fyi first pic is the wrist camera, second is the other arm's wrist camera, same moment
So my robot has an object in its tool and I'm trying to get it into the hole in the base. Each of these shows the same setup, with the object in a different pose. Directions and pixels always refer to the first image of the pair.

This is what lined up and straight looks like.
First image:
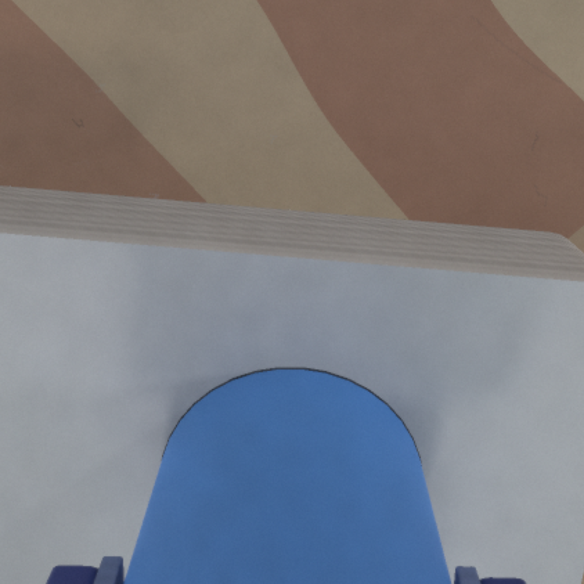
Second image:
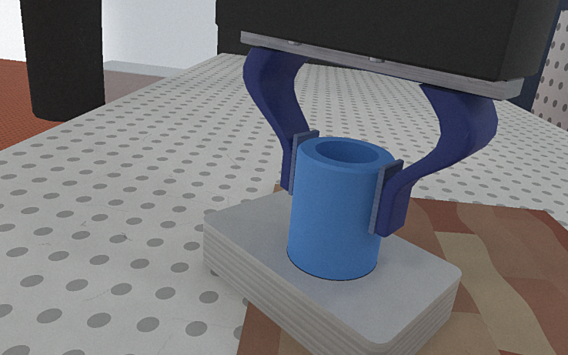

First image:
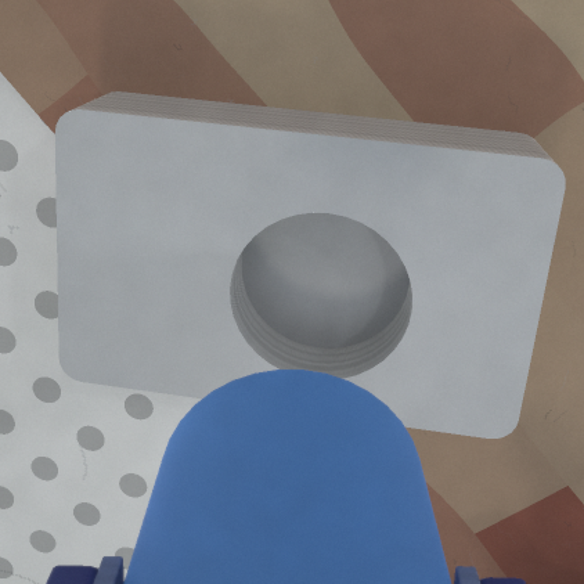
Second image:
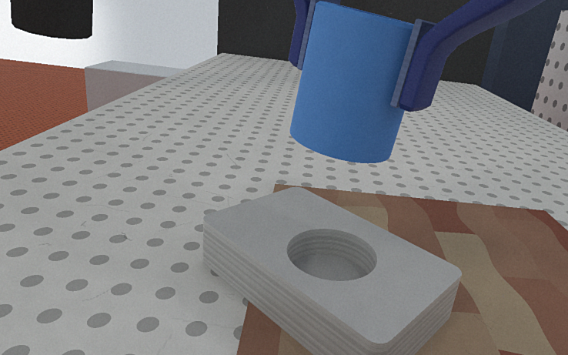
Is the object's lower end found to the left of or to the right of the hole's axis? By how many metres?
Right, 0.0010 m
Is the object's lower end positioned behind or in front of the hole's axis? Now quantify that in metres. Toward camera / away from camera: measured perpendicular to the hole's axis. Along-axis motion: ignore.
Behind, 0.0057 m
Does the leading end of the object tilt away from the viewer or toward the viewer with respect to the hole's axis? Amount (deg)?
Away, 3°
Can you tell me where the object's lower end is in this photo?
[291, 488]
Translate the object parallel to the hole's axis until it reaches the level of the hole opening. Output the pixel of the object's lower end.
[320, 323]

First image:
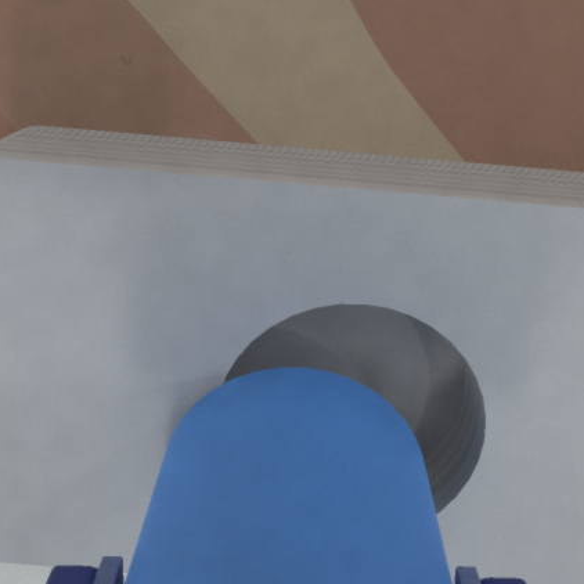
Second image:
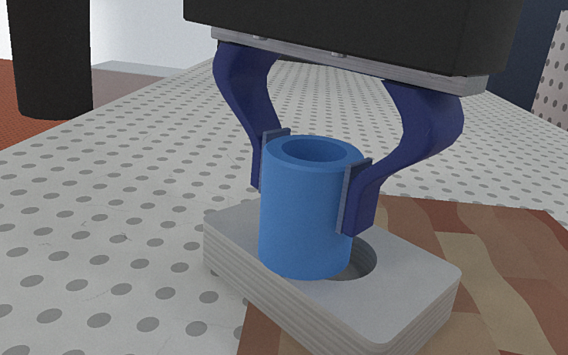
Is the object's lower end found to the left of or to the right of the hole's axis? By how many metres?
Left, 0.0084 m
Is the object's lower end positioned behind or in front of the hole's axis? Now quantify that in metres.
Behind, 0.0088 m
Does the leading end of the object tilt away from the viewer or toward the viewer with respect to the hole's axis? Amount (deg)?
Toward, 1°
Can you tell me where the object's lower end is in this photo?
[293, 484]
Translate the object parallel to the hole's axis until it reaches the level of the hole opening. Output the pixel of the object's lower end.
[293, 482]

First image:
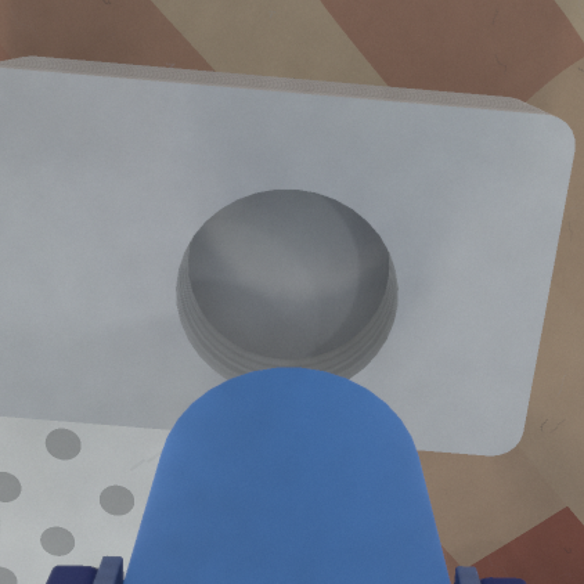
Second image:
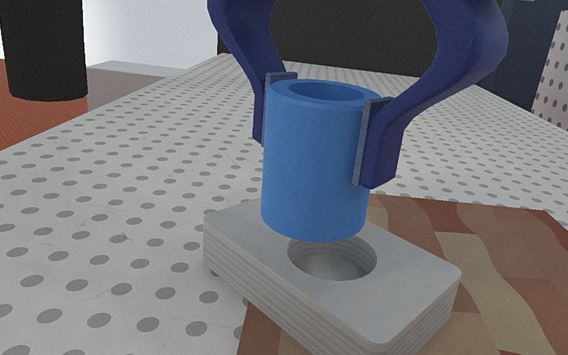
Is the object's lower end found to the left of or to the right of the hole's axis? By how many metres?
Right, 0.0017 m
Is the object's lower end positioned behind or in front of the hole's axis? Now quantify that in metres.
Behind, 0.0186 m
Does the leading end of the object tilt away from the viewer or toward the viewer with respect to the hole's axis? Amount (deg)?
Toward, 2°
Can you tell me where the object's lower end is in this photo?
[289, 484]
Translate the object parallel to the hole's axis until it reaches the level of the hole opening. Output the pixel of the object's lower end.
[292, 392]
